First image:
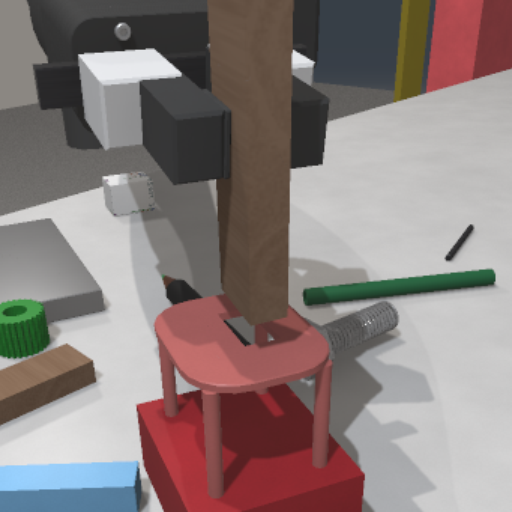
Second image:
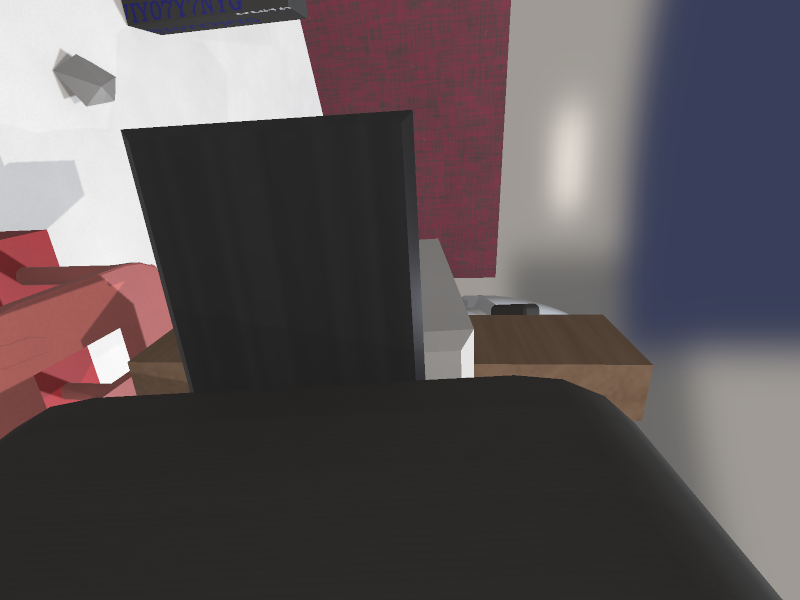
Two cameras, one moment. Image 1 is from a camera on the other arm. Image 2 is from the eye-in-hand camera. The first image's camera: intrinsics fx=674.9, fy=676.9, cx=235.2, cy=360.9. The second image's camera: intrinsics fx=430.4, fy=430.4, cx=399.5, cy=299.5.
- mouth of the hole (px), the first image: (247, 325)
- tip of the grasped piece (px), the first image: (253, 302)
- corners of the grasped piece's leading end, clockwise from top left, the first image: (221, 288), (255, 281), (287, 316), (250, 326)
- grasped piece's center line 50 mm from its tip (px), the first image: (250, 138)
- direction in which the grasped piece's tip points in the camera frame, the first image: [0.03, 0.81, 0.59]
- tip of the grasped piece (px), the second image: (168, 360)
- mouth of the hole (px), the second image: (95, 371)
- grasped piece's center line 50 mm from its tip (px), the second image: (388, 361)
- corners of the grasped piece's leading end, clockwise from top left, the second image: (127, 362), (190, 315), (199, 358), (141, 414)
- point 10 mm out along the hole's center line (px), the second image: (137, 372)
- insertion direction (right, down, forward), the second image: [-0.99, 0.01, 0.15]
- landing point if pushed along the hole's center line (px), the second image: (122, 359)
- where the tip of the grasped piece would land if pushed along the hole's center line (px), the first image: (253, 336)
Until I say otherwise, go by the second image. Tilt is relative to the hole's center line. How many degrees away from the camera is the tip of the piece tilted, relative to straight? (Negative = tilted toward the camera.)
-5°
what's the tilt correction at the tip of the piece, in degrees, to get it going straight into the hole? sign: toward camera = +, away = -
-5°
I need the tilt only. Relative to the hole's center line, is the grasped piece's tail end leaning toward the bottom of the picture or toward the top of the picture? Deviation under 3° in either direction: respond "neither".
neither
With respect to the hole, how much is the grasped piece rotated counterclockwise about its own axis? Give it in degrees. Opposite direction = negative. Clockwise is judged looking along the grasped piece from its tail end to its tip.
0
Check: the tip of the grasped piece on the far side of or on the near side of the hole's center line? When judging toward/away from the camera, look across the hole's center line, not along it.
far side
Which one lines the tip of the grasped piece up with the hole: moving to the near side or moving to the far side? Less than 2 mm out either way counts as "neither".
near side
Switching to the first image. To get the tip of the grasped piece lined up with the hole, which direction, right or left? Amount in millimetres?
left, 1.9 mm
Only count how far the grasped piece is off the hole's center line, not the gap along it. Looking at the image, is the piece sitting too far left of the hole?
No
